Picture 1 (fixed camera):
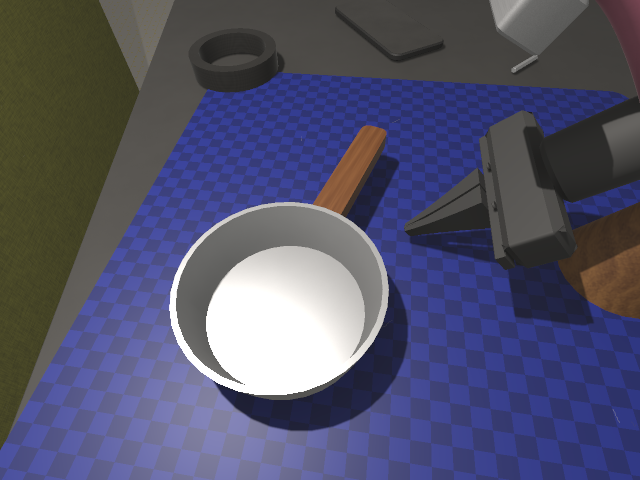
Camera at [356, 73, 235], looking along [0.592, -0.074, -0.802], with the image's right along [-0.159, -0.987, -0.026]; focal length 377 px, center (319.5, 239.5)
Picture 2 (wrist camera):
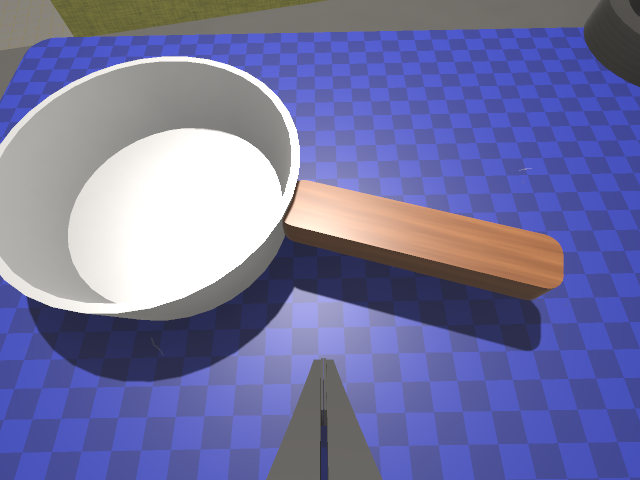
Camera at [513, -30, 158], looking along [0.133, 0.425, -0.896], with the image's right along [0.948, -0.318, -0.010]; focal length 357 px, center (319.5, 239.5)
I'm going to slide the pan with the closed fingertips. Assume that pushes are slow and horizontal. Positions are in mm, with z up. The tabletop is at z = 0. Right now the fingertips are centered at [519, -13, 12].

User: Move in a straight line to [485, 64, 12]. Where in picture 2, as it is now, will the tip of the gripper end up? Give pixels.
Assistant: [201, 224]

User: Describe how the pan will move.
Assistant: It slides along with almost no turn.
